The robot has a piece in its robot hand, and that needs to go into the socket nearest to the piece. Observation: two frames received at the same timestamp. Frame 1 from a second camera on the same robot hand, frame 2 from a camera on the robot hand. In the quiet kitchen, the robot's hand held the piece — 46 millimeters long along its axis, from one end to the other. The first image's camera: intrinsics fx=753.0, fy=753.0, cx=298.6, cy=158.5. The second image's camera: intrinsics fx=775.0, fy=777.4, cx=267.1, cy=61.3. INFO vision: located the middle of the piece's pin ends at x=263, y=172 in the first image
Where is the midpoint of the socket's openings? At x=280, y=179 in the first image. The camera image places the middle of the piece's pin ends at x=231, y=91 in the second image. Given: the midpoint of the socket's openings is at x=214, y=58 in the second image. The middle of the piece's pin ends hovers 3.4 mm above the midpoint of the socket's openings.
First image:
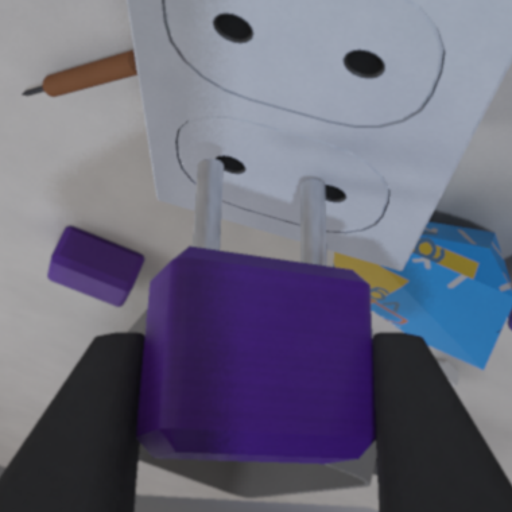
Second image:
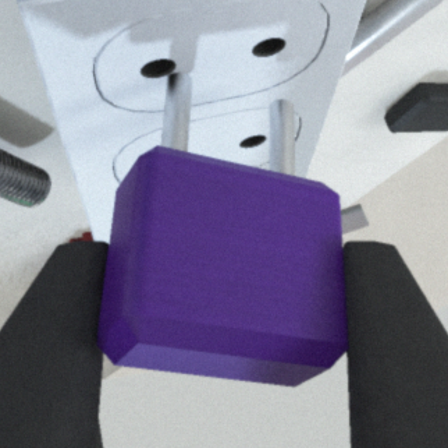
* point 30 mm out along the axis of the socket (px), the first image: x=228, y=333
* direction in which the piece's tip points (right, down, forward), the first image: [0.00, -0.90, 0.44]
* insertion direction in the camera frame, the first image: [0.27, -0.81, 0.52]
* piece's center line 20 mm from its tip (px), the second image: x=228, y=196
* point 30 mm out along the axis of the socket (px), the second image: x=261, y=227
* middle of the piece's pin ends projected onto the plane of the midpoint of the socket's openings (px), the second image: x=227, y=74
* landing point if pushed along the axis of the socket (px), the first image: x=269, y=156

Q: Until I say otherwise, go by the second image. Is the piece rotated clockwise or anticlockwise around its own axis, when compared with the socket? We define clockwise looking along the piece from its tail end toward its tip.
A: clockwise

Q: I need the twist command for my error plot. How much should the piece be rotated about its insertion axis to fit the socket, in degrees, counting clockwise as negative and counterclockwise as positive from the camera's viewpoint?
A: 21°

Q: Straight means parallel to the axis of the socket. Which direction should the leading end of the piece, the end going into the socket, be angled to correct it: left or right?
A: left

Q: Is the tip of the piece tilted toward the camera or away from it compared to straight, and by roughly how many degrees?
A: Away from the camera, 8°

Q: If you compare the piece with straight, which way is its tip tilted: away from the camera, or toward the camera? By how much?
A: Away from the camera, 8 degrees

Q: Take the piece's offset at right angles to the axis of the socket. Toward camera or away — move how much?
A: 6.9 mm toward the camera.

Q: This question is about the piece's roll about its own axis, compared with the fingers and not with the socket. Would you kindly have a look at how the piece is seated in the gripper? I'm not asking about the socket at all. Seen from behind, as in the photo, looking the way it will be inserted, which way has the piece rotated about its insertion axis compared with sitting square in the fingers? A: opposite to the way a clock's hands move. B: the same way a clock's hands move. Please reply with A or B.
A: B
